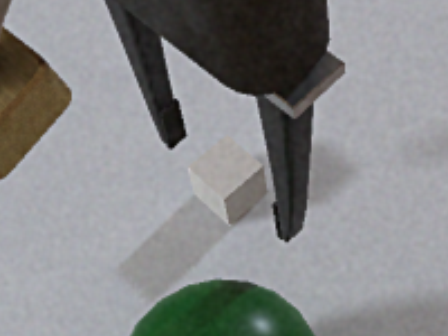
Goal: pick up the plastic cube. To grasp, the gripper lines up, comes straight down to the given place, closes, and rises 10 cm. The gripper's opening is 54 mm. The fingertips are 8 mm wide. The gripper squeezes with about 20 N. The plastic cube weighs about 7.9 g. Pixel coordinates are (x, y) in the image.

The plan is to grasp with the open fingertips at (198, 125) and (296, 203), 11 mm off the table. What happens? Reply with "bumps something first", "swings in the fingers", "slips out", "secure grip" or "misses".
secure grip
